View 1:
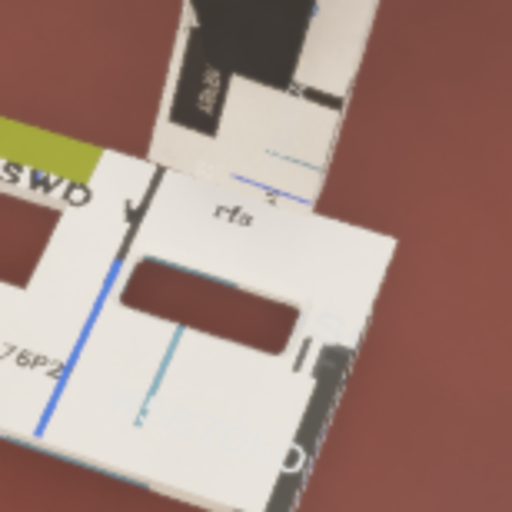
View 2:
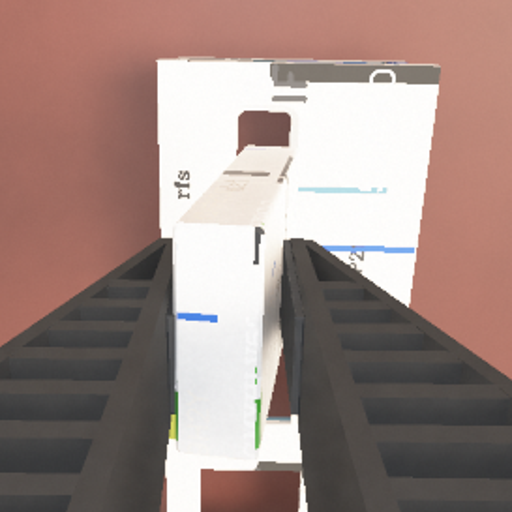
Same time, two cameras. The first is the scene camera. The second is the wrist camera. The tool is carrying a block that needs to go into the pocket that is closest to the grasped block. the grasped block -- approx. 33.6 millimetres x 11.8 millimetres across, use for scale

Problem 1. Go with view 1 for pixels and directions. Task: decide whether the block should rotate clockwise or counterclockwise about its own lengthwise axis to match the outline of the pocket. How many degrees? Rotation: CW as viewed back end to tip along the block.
clockwise, 1 degree
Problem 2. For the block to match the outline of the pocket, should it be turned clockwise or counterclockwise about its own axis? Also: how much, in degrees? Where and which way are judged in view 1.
clockwise, 1 degree
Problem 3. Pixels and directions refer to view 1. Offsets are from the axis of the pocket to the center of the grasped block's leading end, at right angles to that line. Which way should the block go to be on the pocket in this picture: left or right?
left
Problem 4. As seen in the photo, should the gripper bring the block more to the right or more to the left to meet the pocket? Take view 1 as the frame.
It should bring it more to the left.
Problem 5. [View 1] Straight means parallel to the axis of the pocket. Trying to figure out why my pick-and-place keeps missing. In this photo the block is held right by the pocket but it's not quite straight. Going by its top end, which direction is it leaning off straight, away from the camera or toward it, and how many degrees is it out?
Away from the camera, 7°
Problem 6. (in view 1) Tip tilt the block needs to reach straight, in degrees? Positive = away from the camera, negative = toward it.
+7°
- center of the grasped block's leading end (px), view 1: (235, 171)
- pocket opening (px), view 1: (210, 298)
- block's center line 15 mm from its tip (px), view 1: (250, 117)
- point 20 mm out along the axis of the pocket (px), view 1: (215, 241)
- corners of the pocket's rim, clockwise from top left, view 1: (140, 245), (305, 298), (283, 353), (115, 298)
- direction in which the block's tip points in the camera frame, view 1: [-0.11, 0.72, 0.69]
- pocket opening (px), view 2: (262, 177)
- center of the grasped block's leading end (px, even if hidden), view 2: (269, 222)
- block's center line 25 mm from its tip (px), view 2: (255, 256)
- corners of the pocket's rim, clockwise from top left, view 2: (237, 111), (292, 112), (285, 238), (234, 237)
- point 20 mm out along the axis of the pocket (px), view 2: (265, 199)
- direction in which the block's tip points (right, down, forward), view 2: [0.17, -0.30, 0.94]
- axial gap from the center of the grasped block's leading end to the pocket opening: 44.4 mm
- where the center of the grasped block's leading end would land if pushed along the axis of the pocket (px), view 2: (263, 167)
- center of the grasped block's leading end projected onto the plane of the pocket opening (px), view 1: (223, 302)
